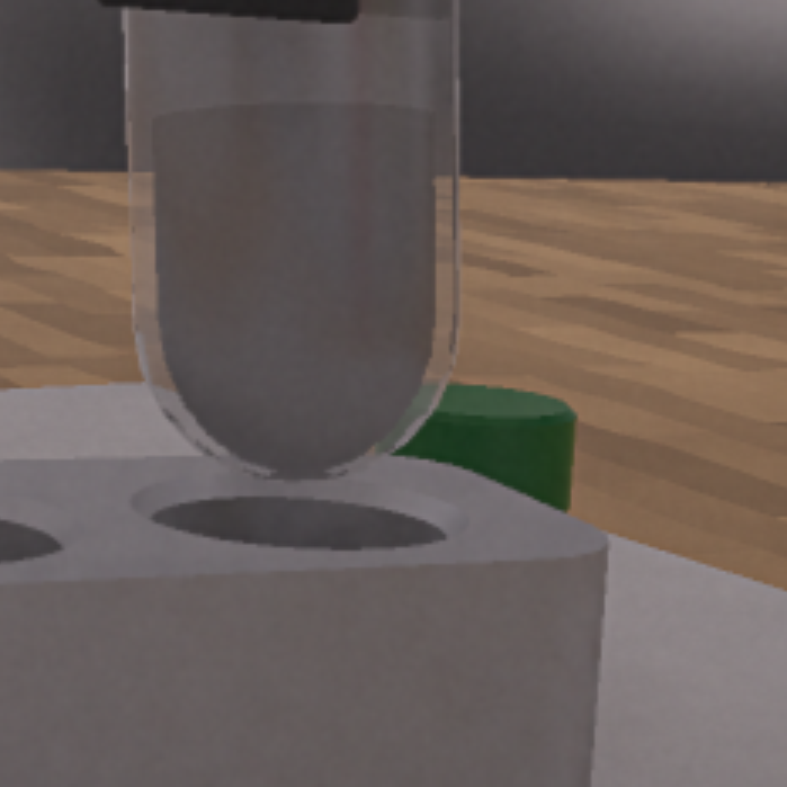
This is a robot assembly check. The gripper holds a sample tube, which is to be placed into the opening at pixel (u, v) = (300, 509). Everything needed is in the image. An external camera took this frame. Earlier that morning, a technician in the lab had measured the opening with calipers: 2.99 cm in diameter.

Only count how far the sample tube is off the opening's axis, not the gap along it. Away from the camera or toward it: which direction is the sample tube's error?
Toward the camera.

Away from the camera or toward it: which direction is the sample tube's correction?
Away from the camera.

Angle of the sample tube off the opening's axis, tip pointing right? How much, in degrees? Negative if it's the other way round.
+5

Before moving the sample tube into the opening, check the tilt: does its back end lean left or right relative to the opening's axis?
left

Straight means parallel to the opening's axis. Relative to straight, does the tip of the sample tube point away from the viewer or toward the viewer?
away

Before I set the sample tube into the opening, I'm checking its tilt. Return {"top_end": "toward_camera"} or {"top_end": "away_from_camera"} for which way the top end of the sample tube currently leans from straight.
{"top_end": "toward_camera"}

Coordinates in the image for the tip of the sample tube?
(300, 476)

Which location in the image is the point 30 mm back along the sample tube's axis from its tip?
(293, 136)

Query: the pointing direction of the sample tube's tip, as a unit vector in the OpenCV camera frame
[0.02, 0.99, 0.14]

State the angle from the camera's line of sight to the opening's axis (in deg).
78 degrees

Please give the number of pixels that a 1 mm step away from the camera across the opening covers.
2.1

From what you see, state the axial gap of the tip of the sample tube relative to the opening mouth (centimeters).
0.94 cm

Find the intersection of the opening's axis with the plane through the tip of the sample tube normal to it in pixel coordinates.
(306, 416)

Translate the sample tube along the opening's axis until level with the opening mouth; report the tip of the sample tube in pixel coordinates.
(293, 581)
